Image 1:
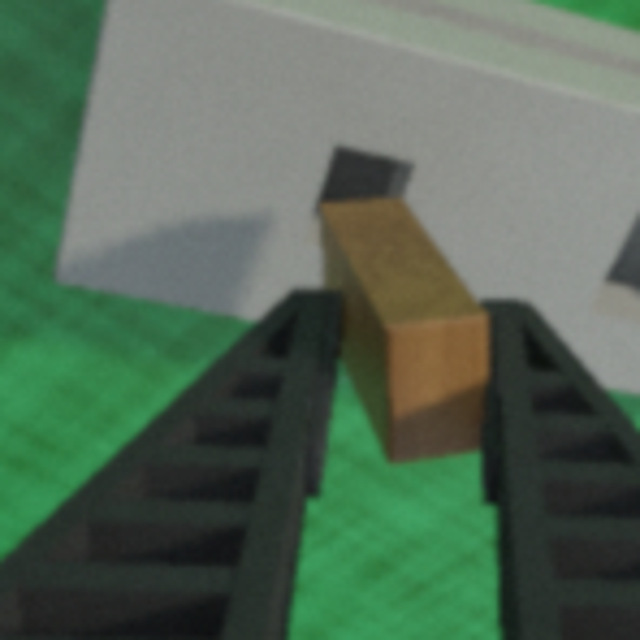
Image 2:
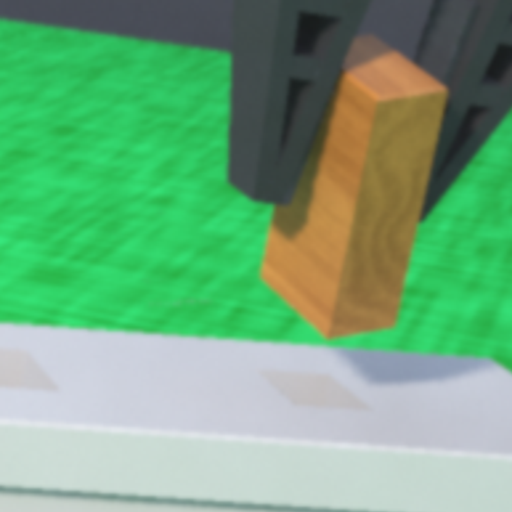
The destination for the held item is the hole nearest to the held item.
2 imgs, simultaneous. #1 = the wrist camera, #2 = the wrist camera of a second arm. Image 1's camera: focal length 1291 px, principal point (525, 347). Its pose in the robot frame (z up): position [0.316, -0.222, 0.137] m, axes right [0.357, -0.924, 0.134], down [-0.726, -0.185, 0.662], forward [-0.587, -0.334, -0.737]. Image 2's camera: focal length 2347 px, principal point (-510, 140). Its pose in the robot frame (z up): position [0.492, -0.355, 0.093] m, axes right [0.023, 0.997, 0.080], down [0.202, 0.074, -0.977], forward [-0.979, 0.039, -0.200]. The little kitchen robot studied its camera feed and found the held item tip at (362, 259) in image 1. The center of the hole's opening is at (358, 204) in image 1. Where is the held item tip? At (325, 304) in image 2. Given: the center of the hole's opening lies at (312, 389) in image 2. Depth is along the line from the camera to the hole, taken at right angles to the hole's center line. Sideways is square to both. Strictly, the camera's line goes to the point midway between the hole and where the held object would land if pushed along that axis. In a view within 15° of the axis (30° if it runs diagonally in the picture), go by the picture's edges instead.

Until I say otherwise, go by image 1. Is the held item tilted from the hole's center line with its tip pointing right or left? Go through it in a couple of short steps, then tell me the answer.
Tip at (362, 259)
30 mm back along its center line: (435, 389)
If it were straight, that would be at (376, 470)
The difference has a component of 63.5 px right
At about 11.69 px/mm, that's 63.5 / 11.69 = 5.4 mm
Its tail end leans asin(5.4 / 30) = 10° that way, so its tip points left
So: Left

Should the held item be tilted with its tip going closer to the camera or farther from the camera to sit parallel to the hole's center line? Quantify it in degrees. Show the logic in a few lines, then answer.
Tip at (362, 259)
30 mm back along its center line: (435, 389)
If it were straight, that would be at (376, 470)
The difference has a component of 63.7 px closer to the camera
At about 8.2 px/mm, that's 63.7 / 8.2 = 7.8 mm
Its tail end leans asin(7.8 / 30) = 15° that way, so its tip points farther from the camera
So: 15° closer

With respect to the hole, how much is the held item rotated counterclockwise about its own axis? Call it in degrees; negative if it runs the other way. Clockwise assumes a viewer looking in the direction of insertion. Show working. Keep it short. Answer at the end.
Across its tip, its midline runs from (325, 263) to (398, 256)
Matched to the hole, that would run from (326, 253) to (397, 265)
So it's rolled about 16° counterclockwise
So: 16

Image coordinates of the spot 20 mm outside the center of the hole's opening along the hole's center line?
(366, 321)

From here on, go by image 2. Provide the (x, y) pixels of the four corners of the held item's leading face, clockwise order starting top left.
(264, 281), (323, 270), (388, 328), (327, 339)

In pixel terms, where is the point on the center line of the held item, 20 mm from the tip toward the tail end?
(357, 151)

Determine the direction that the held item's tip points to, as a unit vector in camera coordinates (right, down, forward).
[0.00, 0.87, 0.49]

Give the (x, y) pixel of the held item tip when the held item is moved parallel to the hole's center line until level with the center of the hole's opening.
(312, 389)

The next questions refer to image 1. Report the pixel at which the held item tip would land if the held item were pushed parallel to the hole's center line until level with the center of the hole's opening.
(358, 203)
